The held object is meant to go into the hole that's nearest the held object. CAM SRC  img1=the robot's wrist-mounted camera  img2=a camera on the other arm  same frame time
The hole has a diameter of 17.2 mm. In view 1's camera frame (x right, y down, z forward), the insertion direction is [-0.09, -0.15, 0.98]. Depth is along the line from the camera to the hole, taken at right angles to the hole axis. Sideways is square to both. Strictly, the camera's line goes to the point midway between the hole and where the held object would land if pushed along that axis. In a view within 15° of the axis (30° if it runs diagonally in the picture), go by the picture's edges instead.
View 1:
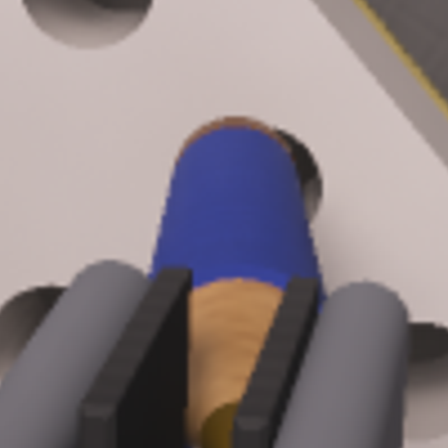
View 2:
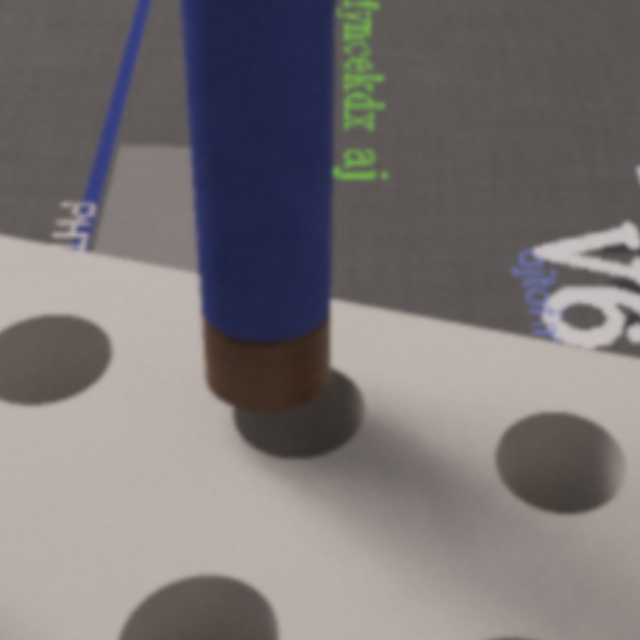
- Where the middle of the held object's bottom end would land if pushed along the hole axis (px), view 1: (238, 166)
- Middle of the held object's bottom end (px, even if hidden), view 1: (234, 175)
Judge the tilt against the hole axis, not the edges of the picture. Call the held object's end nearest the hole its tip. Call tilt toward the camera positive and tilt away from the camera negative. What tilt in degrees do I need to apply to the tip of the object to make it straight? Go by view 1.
+7°
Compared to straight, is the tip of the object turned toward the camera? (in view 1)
No
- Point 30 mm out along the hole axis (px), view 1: (235, 255)
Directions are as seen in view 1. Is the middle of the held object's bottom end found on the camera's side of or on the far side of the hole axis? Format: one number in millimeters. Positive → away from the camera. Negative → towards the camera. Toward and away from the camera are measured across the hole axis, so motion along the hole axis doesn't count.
-2.0
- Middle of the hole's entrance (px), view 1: (257, 188)
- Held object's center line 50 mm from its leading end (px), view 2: (259, 3)
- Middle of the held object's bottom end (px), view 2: (268, 379)
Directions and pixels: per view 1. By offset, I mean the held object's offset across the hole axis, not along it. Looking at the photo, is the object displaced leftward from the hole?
Yes
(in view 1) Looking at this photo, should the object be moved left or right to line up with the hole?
It should be moved right.
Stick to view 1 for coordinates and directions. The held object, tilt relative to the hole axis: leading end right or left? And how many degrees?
Left, 3°
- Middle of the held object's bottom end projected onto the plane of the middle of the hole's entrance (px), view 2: (270, 403)
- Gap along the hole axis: 4.7 mm
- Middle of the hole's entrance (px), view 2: (299, 408)
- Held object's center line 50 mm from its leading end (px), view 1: (235, 248)
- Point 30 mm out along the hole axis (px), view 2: (291, 232)
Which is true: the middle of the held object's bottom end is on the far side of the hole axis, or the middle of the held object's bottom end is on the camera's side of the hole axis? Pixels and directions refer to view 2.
Far side
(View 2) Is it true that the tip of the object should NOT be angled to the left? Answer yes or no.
yes
